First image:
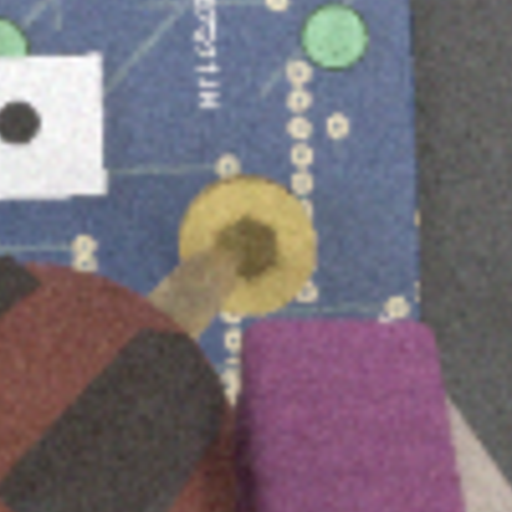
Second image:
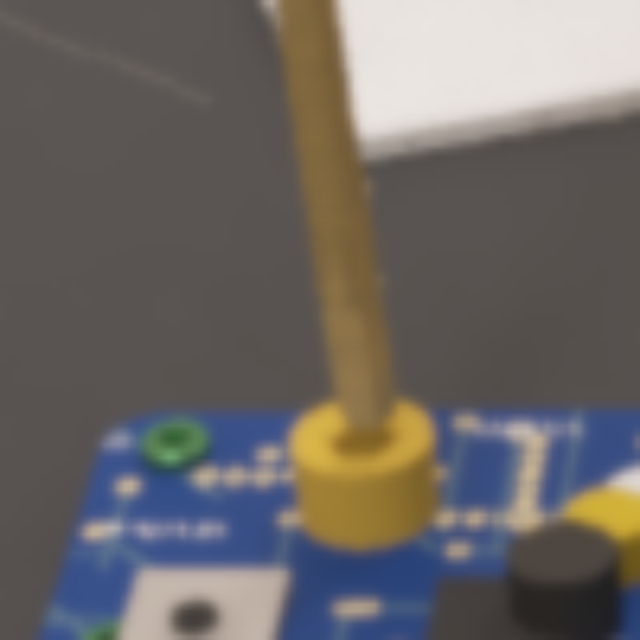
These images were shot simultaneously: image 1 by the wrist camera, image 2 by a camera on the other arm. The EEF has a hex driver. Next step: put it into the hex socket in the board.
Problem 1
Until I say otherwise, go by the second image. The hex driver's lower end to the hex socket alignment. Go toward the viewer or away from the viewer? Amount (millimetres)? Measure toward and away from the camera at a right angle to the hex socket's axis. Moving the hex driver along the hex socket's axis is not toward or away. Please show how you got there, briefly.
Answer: Leading end at [368, 415], hex socket at [361, 436]
Gap along the axis ≈ 3.2 mm
Pushed straight in, it lands at [373, 456]
Its miss has a component of 21.0 px toward the viewer
Scale that way ≈ 8.22 px/mm
Offset = 21.0 / 8.22 = 2.6 mm
Final answer: 2.6 mm away
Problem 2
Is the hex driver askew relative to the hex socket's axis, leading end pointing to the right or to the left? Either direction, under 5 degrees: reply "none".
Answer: none
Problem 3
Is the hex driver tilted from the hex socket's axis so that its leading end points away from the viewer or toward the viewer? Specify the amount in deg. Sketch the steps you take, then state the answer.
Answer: Leading end at [368, 415]
20 mm back along its center line: [331, 164]
If it were straight, that would be at [336, 145]
The difference has a component of 16.8 px toward the viewer
At about 7.86 px/mm, that's 16.8 / 7.86 = 2.1 mm
Its tail end leans asin(2.1 / 20) = 6° that way, so its leading end points away from the viewer
Final answer: 6 degrees away
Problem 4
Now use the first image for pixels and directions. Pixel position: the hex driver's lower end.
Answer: [214, 270]
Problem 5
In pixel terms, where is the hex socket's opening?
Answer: [247, 248]
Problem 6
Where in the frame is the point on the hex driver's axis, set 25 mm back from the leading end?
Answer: [175, 314]
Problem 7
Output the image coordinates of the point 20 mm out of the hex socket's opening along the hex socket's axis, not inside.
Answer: [255, 280]
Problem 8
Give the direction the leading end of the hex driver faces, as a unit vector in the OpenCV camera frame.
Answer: [0.12, -0.12, 0.99]
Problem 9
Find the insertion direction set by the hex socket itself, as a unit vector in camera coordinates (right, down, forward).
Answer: [0.01, -0.11, 0.99]
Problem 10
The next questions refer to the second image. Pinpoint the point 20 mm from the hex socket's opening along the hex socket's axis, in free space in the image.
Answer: [330, 170]
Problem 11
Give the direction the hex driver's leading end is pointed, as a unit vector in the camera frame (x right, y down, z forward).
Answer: [0.07, 0.73, 0.68]
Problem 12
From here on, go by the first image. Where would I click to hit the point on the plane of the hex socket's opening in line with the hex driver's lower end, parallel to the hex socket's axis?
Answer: [213, 265]
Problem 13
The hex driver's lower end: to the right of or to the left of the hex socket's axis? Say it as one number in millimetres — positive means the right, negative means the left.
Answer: -2.4
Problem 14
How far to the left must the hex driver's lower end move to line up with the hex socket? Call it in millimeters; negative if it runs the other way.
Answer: -2.4
